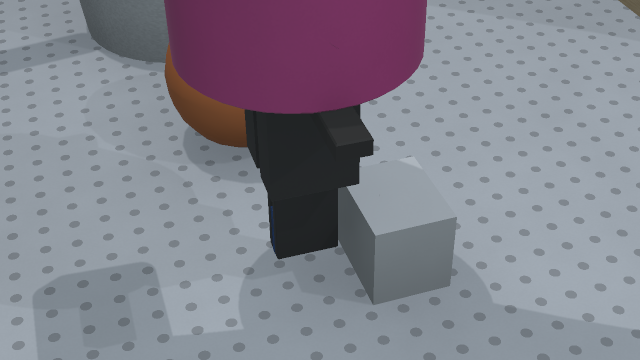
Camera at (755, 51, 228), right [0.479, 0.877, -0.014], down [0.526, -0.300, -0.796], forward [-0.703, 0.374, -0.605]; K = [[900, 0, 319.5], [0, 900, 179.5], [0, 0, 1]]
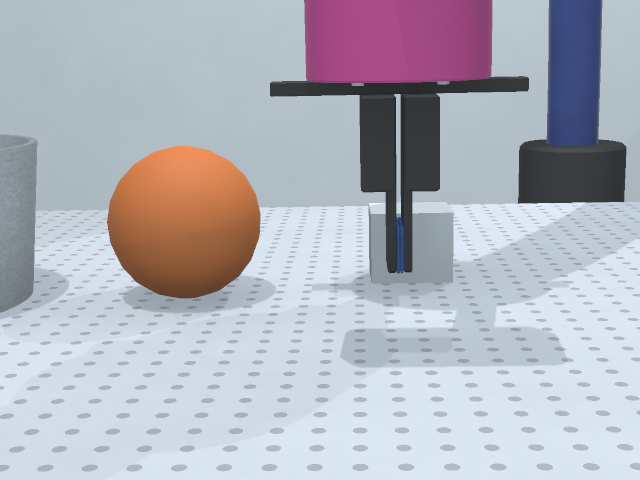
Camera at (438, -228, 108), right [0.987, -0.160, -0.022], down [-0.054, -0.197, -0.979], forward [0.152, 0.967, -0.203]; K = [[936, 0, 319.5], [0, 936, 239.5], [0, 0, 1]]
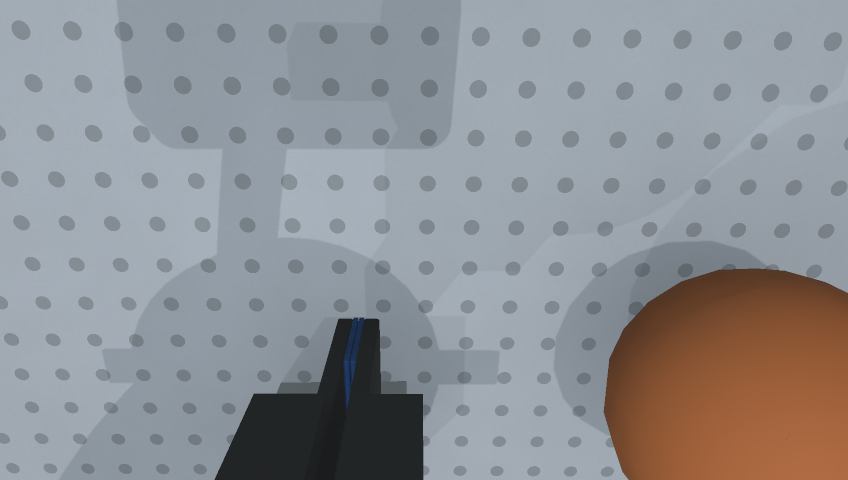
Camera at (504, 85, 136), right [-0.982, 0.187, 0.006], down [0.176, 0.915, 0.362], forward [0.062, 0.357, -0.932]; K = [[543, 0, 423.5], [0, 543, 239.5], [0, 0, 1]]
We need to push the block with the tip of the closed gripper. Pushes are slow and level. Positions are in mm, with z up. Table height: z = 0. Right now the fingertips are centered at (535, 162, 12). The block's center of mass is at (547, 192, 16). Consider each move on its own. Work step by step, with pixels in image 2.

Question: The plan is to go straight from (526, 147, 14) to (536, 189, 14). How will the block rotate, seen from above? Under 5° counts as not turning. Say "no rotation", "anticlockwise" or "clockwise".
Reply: Center of mass: (409, 241)
Path: (386, 271) to (388, 249)
Looking along the push, its line passes 10 mm left of the center of mass.
Pushing on the left turns it clockwise.
Answer: clockwise

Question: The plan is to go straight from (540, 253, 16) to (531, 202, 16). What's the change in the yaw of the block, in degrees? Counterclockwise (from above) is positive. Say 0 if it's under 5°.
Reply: Center of mass: (409, 241)
Path: (367, 220) to (370, 240)
Looking along the push, its line passes 18 mm right of the center of mass.
Pushing on the right turns it counterclockwise.
Answer: 35

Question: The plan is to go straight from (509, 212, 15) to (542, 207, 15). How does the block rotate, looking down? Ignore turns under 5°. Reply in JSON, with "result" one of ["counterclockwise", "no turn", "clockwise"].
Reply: Center of mass: (409, 241)
Path: (321, 239) to (390, 238)
Looking along the push, its line passes 14 mm left of the center of mass.
Pushing on the left turns it clockwise.
Answer: {"result": "clockwise"}

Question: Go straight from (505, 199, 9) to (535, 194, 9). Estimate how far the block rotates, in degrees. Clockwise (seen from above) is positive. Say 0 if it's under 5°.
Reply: Center of mass: (409, 241)
Path: (319, 258) to (382, 257)
The line of the push goes through the center of mass.
That leaves almost no lever to turn it.
Answer: 0

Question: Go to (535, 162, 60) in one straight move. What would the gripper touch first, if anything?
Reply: Path of the gripper's tip: (399, 267) to (398, 158)
Height above the table: 12 mm to 60 mm
Nothing is in the way.
Answer: Nothing

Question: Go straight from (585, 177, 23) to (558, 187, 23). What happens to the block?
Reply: Center of mass: (409, 241)
Path: (497, 229) to (434, 228)
The line of the push goes through the center of mass.
That leaves almost no lever to turn it.
Answer: It slides along with almost no turn.

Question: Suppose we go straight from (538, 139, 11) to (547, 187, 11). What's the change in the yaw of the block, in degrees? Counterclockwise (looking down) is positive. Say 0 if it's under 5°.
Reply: Center of mass: (409, 241)
Path: (419, 280) to (410, 255)
The line of the push goes through the center of mass.
That leaves almost no lever to turn it.
Answer: 0

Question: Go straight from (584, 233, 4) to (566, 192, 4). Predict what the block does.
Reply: Center of mass: (409, 241)
Path: (458, 244) to (446, 264)
Looking along the push, its line passes 17 mm left of the center of mass.
Pushing on the left turns it clockwise.
Answer: It slides, and turns clockwise by about 40° (seen from above).
